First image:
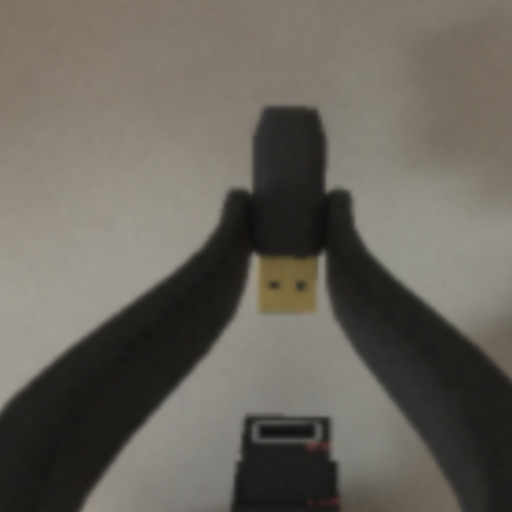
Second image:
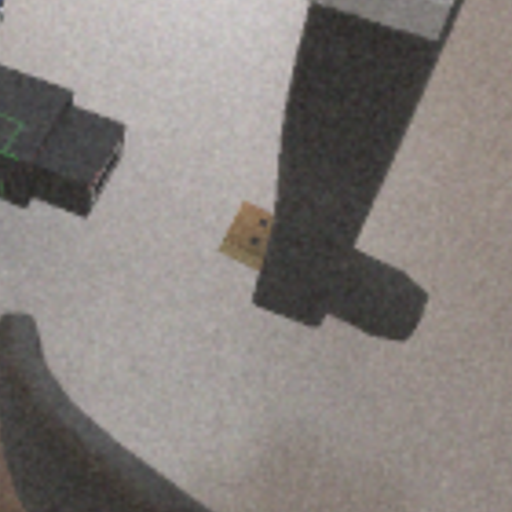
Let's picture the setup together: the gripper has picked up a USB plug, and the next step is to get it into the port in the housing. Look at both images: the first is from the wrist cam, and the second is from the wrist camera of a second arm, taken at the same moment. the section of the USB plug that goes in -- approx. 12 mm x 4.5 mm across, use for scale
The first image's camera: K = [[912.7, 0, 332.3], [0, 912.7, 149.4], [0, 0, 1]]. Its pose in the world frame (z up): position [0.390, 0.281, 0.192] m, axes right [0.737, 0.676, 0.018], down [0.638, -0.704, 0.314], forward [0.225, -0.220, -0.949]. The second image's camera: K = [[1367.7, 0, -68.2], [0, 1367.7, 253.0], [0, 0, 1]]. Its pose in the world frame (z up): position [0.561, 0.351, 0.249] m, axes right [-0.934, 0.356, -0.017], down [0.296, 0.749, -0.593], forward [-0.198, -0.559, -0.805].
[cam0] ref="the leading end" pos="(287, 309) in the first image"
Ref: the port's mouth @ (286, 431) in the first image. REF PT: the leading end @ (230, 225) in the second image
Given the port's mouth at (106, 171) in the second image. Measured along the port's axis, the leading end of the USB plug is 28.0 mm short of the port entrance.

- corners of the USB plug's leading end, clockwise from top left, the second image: (244, 198), (223, 239), (216, 251), (237, 210)
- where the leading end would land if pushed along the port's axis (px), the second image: (105, 177)

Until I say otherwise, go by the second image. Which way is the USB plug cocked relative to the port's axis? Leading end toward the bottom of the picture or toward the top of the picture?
up

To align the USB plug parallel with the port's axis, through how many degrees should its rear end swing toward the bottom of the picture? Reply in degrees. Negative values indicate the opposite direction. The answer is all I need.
-6

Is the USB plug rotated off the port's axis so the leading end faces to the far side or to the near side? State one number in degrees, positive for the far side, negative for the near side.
-7

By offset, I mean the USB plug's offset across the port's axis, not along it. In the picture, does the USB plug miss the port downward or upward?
It misses downward in the picture.

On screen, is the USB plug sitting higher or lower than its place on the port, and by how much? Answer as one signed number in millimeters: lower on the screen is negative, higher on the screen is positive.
-1 mm
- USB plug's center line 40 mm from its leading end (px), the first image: (290, 114)

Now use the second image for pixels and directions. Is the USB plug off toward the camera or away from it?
away

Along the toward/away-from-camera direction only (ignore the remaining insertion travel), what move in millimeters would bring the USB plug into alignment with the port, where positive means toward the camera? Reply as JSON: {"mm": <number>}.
{"mm": 2}
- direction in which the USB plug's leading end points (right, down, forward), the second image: [-0.87, -0.46, 0.16]
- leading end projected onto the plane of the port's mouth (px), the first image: (286, 425)
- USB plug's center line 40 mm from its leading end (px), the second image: (411, 315)

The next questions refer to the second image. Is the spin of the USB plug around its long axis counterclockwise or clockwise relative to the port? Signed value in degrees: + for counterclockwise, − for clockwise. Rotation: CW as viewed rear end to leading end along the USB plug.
0

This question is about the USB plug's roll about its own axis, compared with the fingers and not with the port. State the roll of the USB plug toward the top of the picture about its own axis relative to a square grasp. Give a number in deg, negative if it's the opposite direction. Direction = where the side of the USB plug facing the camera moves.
0
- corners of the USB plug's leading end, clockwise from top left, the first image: (258, 304), (316, 305), (316, 313), (257, 312)
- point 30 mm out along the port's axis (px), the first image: (287, 304)
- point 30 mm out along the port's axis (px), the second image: (241, 222)

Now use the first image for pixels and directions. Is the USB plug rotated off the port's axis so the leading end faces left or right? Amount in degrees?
left, 1 deg
